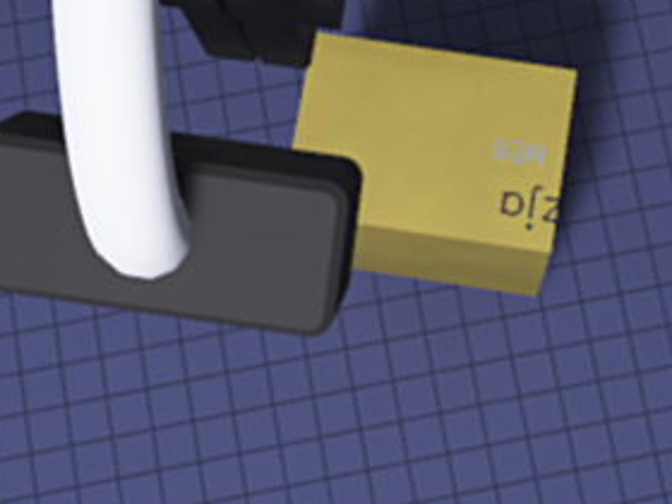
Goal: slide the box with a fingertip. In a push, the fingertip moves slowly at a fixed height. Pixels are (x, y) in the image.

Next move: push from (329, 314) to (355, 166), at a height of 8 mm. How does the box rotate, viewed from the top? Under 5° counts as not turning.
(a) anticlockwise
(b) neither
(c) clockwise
c

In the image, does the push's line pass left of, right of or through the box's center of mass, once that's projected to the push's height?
Left of it

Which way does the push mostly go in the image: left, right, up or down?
up
